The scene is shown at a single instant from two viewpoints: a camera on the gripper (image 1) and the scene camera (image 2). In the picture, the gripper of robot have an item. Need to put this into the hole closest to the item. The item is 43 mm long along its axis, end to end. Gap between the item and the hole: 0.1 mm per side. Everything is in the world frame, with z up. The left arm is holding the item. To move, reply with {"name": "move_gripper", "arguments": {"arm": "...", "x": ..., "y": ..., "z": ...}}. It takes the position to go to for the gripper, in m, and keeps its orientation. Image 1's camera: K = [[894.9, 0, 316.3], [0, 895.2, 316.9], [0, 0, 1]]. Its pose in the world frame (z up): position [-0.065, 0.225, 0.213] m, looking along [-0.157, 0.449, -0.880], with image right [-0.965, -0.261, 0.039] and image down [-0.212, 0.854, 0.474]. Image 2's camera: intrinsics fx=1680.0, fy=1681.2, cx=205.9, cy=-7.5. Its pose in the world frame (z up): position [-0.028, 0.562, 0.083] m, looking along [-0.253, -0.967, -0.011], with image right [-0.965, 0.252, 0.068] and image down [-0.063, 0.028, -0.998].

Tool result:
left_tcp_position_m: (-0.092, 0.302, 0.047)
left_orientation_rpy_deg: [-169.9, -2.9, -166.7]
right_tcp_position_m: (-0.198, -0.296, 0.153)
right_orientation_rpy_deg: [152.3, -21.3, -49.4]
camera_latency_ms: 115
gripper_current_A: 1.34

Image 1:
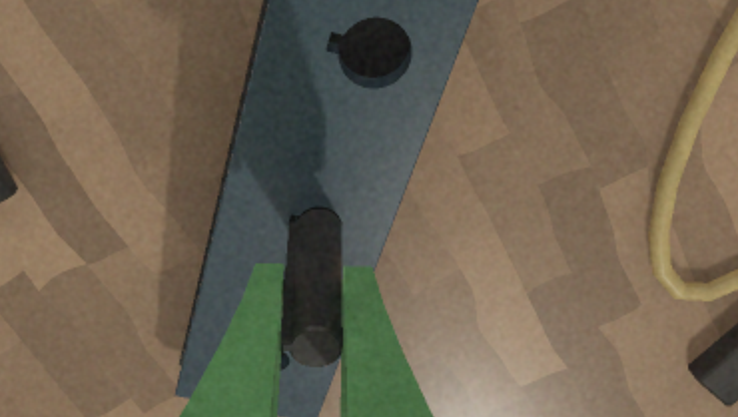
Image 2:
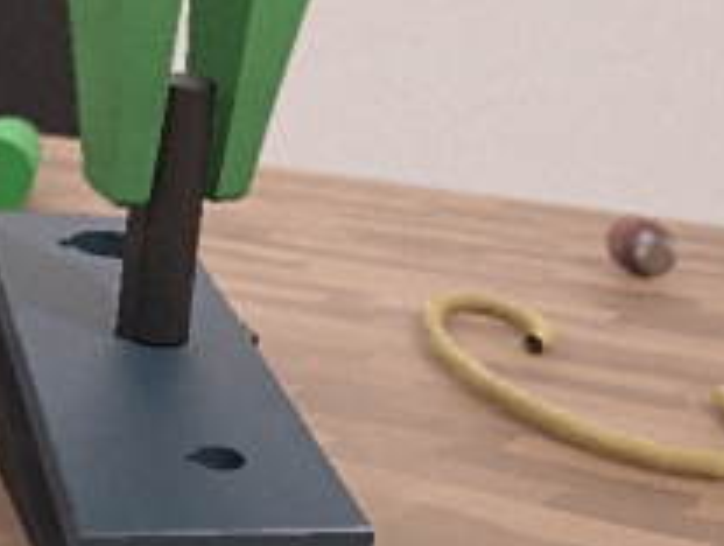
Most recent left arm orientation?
[-169.9, -2.9, -166.7]

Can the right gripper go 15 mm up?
{"name": "move_gripper", "arguments": {"arm": "right", "x": -0.198, "y": -0.296, "z": 0.168}}
